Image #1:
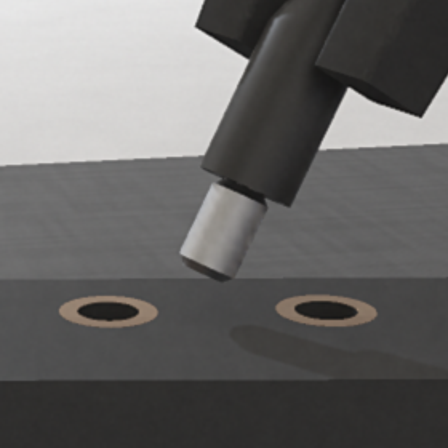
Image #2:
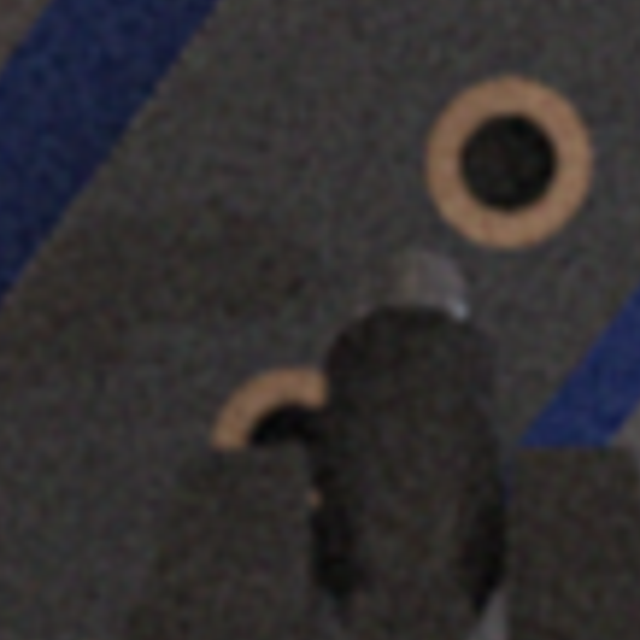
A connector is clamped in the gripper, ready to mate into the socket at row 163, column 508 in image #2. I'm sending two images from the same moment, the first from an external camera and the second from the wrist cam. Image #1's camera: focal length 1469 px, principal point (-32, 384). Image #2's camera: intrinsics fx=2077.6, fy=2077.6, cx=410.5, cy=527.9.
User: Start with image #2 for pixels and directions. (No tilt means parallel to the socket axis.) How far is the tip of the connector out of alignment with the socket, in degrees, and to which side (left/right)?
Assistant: 6 degrees, right
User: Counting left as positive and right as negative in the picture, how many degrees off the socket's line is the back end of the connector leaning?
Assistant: 6°
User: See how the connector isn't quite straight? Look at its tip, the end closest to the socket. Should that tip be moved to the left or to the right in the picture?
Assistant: Left
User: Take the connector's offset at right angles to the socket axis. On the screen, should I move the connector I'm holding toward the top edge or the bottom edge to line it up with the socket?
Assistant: top
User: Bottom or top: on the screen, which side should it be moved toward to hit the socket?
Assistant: top
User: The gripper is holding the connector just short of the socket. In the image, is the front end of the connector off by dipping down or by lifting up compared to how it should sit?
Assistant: up
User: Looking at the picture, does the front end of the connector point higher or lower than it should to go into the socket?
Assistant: higher
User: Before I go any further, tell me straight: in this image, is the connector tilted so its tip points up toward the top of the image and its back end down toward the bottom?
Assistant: Yes
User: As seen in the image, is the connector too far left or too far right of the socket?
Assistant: Too far left
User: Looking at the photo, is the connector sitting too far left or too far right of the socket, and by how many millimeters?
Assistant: Too far left, 9.7 mm
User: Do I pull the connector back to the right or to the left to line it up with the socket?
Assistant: right
